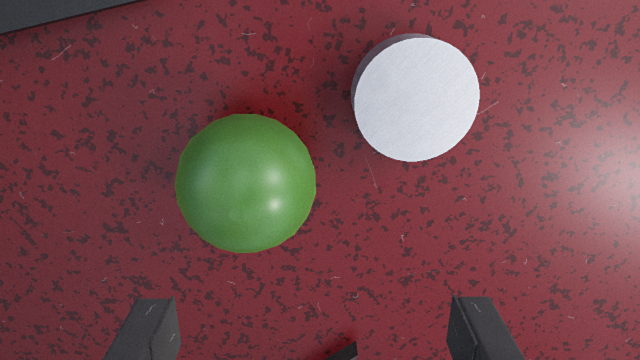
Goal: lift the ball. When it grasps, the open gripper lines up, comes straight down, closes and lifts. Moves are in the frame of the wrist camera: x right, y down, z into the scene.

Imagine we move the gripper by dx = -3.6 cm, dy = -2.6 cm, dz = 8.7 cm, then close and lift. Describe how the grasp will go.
It slips out of the fingers as they lift.

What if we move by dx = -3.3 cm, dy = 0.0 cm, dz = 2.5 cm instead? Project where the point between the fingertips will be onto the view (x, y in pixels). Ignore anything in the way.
(216, 296)

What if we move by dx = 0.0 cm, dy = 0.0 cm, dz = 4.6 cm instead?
(315, 281)

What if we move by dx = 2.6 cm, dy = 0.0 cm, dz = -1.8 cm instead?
(423, 342)
